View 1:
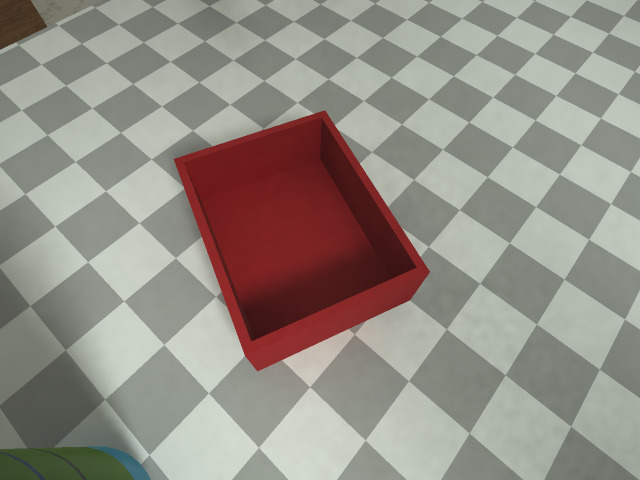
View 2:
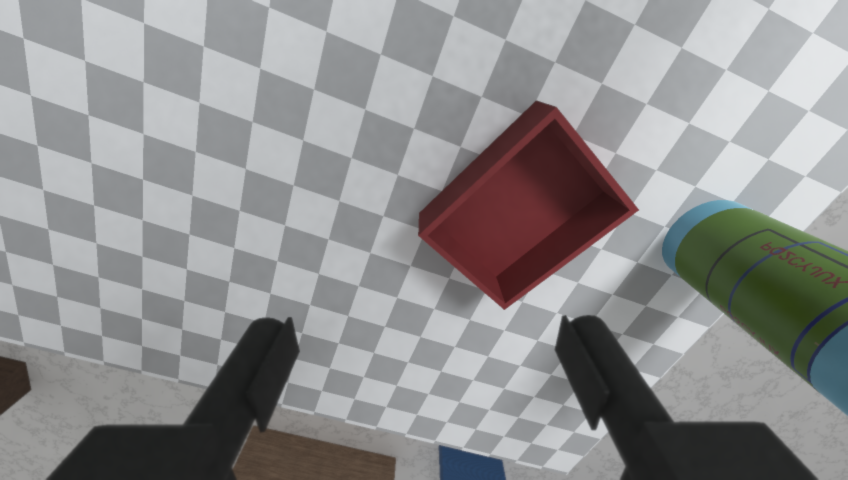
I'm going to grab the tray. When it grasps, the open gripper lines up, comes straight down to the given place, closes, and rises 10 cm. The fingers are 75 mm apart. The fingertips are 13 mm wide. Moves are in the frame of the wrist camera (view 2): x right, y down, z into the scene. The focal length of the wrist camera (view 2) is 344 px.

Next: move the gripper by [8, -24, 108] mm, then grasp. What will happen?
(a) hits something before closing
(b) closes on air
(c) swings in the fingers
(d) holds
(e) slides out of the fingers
b

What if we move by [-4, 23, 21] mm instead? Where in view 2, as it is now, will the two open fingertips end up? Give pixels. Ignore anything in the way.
[308, 385] and [524, 384]

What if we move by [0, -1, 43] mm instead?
[335, 302] and [517, 300]
